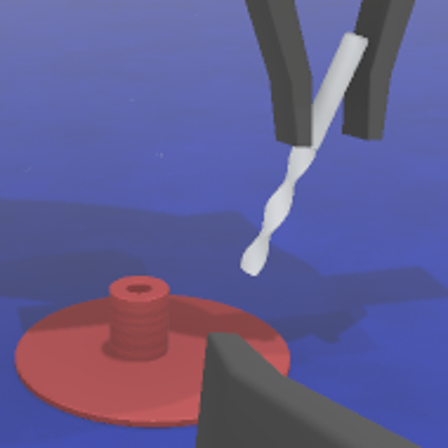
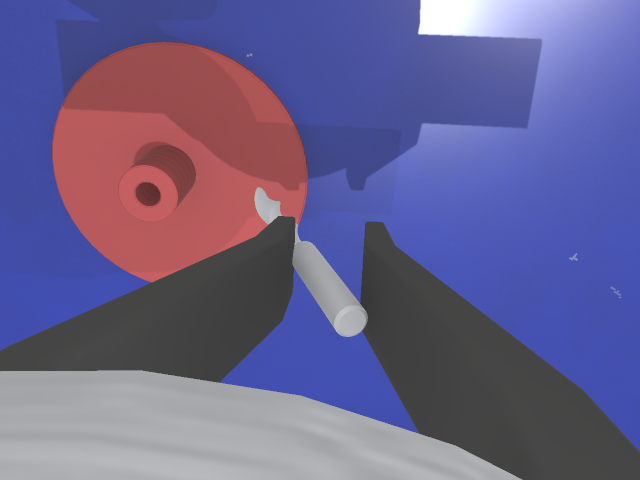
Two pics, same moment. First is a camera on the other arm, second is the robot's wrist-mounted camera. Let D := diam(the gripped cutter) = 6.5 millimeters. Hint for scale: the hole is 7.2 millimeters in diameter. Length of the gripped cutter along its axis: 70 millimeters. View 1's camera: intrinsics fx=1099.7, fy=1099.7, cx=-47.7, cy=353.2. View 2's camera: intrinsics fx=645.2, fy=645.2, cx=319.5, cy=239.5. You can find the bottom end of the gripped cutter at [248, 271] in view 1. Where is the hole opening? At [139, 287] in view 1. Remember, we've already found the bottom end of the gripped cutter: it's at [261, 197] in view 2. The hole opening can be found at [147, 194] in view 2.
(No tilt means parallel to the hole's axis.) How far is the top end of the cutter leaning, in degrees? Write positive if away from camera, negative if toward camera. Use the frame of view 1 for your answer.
+9°
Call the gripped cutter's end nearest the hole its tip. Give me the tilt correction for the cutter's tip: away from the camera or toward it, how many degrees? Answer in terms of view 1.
Away from the camera, 9°
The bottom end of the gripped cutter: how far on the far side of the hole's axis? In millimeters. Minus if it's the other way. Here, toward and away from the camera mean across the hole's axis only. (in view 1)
10.5
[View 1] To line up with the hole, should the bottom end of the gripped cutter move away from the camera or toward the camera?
Toward
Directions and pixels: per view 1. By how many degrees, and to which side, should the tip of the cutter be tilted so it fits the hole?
21° to the right
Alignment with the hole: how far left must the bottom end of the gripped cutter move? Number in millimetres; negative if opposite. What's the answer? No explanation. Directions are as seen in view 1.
30.7
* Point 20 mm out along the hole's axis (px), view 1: [139, 222]
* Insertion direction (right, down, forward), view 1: [0.07, 0.88, 0.46]
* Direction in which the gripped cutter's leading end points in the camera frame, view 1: [-0.31, 0.87, 0.38]
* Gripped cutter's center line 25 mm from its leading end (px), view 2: [286, 231]
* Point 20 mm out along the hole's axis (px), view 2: [121, 222]
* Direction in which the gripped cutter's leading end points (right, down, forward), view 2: [-0.31, -0.38, 0.87]
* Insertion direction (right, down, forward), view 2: [0.08, -0.41, 0.91]
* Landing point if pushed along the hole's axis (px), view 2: [262, 196]
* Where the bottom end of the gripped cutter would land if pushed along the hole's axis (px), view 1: [248, 274]
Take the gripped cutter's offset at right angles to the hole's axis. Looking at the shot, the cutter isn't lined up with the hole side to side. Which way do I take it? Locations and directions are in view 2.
Left
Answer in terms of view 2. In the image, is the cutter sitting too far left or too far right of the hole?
Right
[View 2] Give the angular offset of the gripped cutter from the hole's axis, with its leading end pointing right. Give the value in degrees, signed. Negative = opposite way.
-23
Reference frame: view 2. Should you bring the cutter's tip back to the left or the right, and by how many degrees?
The right, 23°
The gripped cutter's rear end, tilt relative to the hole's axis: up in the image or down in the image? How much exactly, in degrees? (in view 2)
1° up
